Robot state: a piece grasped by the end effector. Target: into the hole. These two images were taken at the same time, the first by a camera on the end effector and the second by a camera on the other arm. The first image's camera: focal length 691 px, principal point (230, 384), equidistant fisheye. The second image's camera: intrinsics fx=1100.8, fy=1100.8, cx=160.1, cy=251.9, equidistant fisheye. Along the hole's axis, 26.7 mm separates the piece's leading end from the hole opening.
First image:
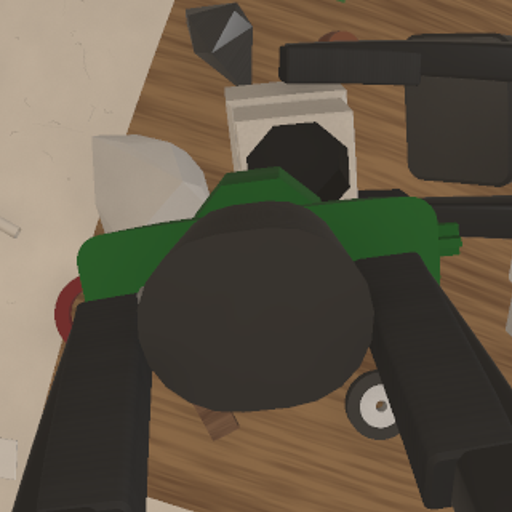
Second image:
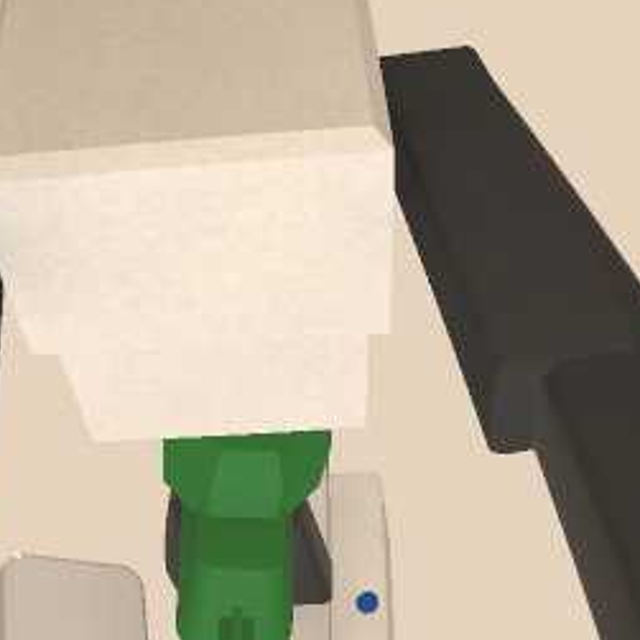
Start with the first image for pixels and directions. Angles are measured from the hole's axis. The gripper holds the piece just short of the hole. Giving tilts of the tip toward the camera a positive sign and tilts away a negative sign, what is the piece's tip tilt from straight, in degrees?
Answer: -8.5°
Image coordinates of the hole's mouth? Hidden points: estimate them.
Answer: (299, 172)
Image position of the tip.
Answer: (261, 223)
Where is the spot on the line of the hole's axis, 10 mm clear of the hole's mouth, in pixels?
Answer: (304, 186)
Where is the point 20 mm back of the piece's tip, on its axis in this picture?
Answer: (259, 254)
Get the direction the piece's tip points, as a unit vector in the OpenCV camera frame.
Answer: [0.06, -0.44, 0.90]
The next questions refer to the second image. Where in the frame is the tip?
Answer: (251, 391)
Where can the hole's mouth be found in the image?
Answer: (227, 325)
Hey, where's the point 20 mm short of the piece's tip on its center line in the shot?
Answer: (241, 463)
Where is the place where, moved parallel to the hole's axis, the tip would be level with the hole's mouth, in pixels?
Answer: (229, 249)
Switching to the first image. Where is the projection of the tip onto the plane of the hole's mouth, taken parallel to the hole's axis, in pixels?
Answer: (254, 178)
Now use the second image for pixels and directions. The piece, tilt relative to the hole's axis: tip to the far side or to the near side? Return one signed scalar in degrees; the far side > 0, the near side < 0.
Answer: -3.9
